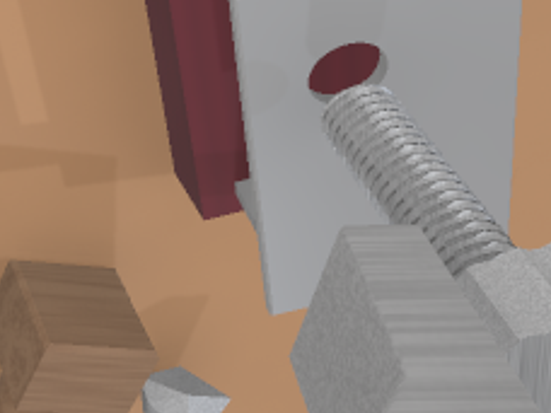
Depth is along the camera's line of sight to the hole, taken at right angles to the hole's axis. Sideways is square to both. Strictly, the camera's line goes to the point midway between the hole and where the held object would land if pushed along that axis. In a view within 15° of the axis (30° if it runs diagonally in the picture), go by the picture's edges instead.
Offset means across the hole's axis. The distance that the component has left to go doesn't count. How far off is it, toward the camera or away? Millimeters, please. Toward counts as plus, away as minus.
-0.9 mm

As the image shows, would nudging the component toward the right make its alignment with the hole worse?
No

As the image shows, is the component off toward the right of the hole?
No

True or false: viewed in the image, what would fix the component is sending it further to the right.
True
